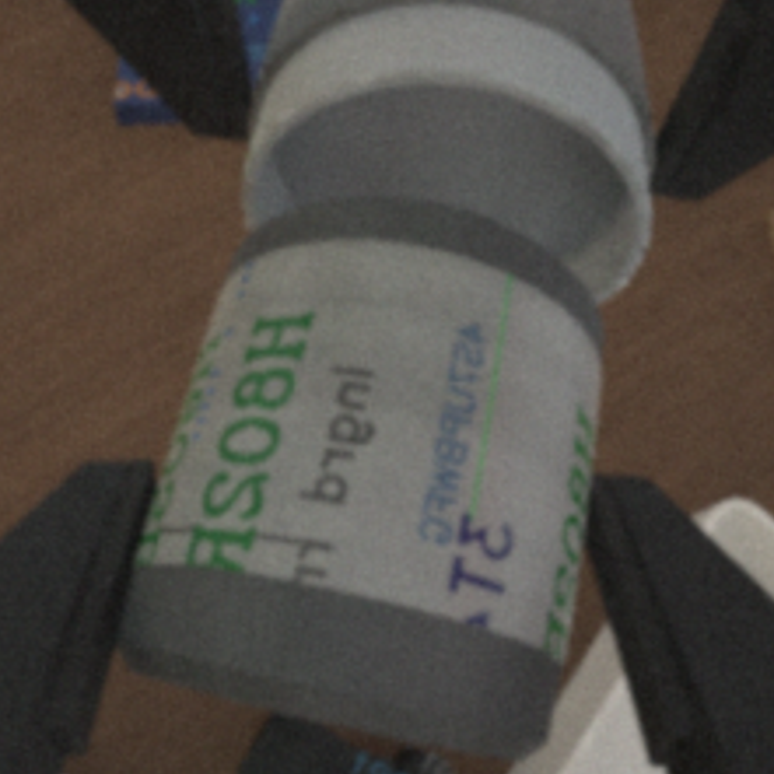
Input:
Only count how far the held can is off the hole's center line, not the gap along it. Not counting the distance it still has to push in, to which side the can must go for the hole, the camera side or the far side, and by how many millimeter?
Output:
To the camera side, 2 mm.

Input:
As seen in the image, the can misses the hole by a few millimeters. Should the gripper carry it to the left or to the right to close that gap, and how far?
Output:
To the right, 2 mm

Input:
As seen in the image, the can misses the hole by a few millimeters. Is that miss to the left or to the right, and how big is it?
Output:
To the left, 2 mm

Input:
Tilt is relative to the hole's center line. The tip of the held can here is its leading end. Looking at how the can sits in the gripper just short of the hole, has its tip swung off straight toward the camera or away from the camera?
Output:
Its tip has swung 3° toward the camera.

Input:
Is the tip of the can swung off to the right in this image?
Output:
Yes.
